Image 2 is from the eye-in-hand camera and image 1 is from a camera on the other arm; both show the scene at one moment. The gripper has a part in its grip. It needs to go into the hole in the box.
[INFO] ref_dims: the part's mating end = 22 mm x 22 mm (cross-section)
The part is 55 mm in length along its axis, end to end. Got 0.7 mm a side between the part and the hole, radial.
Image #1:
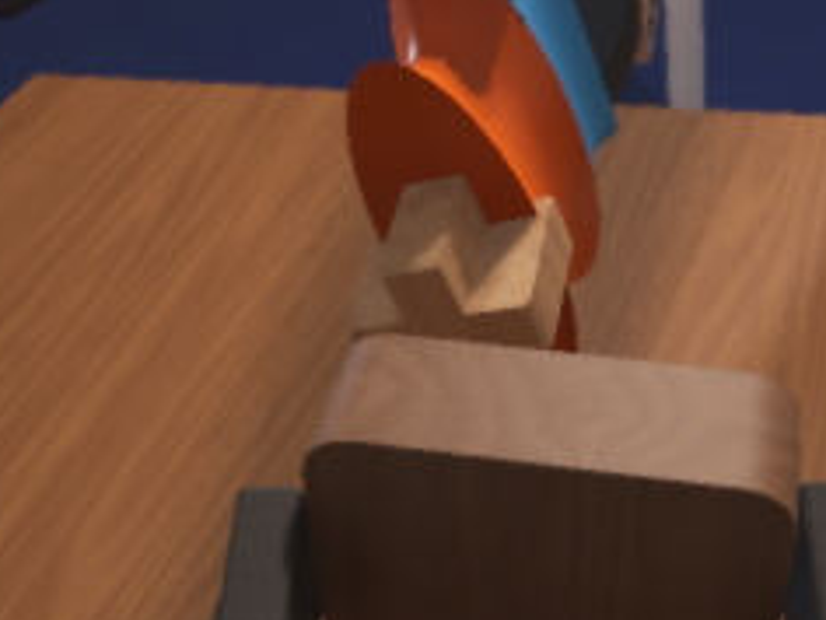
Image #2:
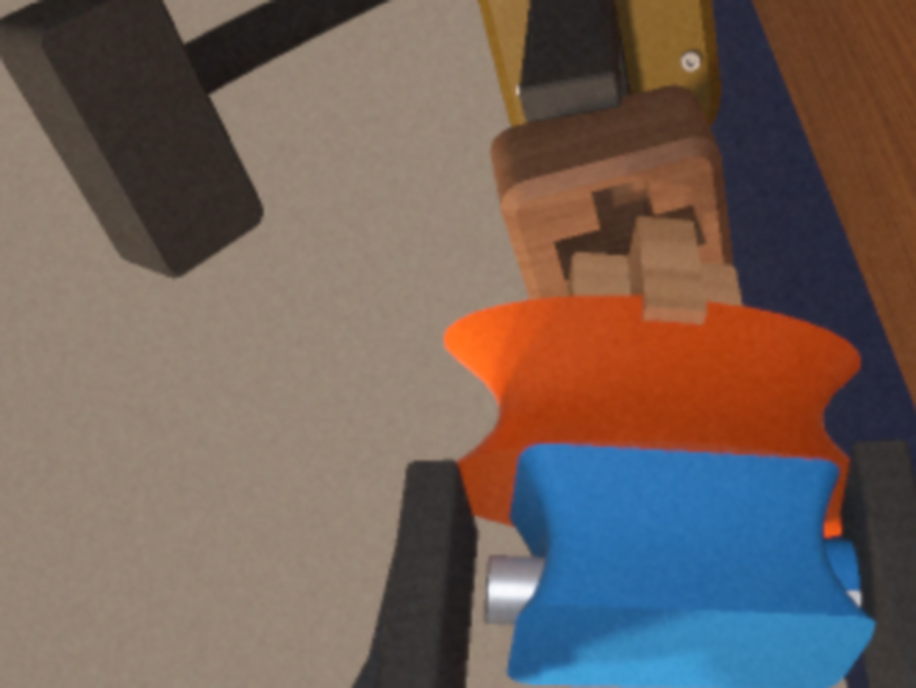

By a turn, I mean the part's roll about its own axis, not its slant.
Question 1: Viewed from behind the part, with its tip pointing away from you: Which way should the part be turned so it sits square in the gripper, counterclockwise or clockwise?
Counterclockwise

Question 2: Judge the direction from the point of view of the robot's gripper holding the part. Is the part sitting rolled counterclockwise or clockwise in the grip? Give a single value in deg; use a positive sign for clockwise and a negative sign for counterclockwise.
12

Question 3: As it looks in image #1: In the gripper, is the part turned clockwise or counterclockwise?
Counterclockwise

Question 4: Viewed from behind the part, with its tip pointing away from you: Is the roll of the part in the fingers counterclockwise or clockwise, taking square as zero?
Clockwise
